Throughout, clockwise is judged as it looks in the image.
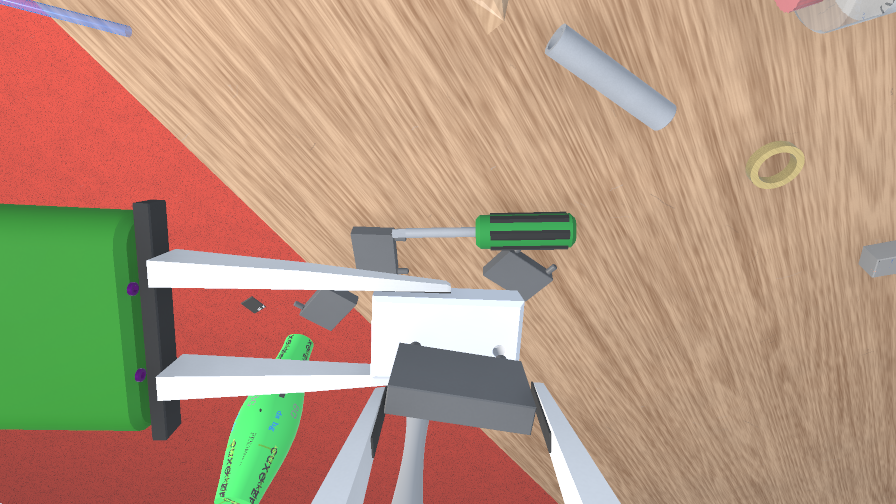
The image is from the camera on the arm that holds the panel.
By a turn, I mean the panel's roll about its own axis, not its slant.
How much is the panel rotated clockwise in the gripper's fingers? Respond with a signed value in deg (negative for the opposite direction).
11

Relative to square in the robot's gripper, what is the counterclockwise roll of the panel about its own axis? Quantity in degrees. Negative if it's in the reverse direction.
-11
